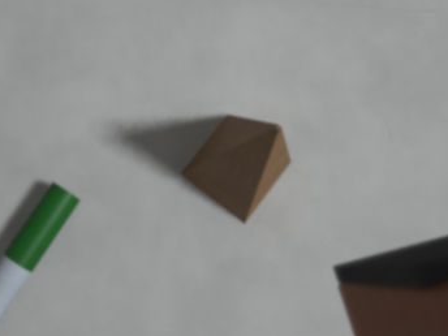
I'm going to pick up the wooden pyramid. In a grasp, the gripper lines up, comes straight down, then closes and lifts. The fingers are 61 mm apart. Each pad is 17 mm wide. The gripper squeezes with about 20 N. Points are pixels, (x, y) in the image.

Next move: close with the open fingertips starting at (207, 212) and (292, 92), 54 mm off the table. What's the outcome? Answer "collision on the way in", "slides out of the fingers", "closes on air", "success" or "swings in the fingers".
success
